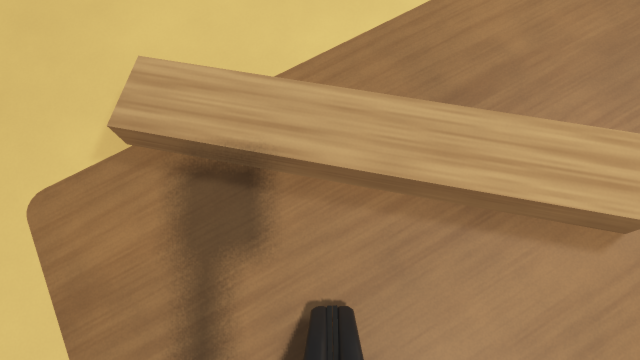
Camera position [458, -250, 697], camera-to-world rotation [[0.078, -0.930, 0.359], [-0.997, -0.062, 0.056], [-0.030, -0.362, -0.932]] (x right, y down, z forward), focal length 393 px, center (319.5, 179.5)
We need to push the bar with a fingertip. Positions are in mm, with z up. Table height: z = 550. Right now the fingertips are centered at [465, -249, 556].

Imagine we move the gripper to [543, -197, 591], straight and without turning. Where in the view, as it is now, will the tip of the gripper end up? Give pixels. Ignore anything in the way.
[193, 48]

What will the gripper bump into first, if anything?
Nothing
